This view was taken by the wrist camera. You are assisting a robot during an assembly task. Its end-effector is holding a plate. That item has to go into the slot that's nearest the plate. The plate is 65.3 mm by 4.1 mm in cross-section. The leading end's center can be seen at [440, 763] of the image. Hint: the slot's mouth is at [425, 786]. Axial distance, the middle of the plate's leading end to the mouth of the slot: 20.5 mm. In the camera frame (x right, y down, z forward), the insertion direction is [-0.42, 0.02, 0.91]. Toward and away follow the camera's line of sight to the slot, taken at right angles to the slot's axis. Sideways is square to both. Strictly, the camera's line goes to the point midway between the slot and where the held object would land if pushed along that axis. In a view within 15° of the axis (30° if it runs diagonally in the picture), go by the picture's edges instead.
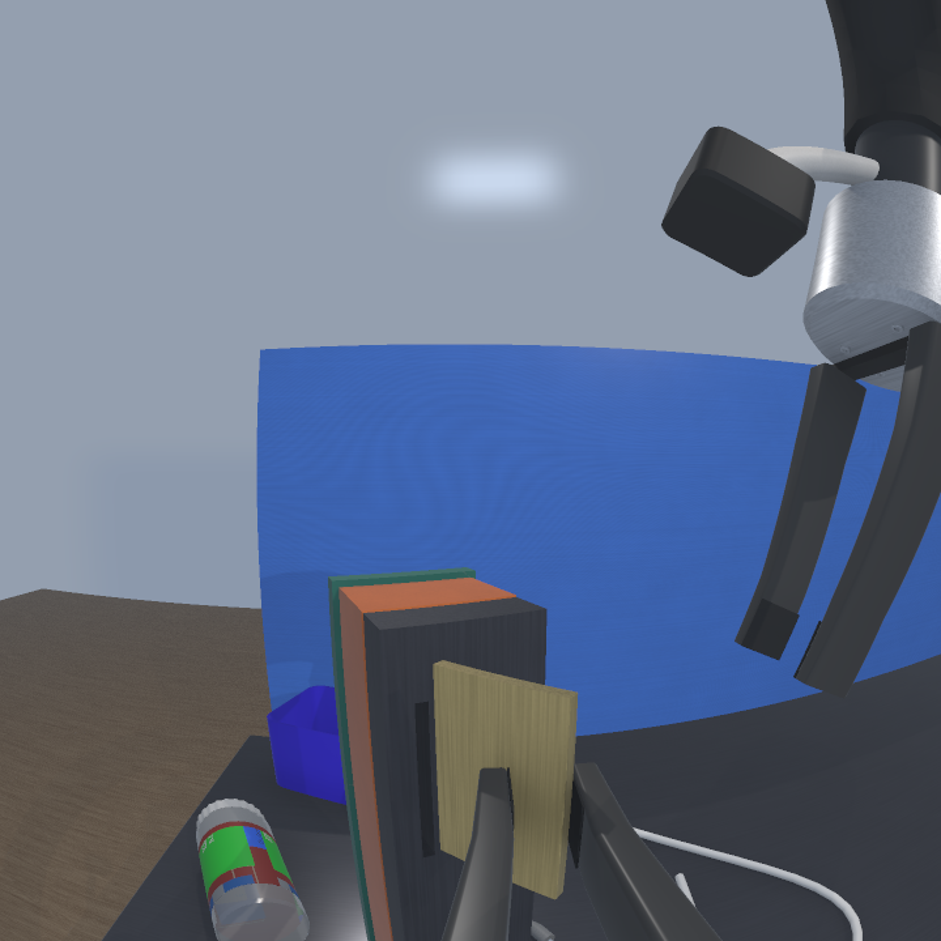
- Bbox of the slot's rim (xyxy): [414, 701, 435, 857]
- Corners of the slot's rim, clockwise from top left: [414, 703], [428, 701], [435, 854], [423, 857]
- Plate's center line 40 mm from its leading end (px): [562, 807]
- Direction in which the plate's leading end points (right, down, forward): [-0.79, 0.02, 0.62]
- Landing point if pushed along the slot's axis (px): [417, 734]
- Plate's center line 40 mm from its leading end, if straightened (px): [506, 839]
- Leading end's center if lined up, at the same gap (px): [448, 818]

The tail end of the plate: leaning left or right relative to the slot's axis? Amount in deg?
Right, 24°

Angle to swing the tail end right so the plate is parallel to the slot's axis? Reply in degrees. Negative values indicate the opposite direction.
-24

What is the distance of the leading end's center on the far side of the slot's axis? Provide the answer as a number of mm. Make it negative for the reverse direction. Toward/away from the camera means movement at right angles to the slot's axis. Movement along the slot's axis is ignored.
-19.9

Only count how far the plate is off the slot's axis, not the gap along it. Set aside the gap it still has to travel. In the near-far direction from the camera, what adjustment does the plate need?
Move it farther from the camera.
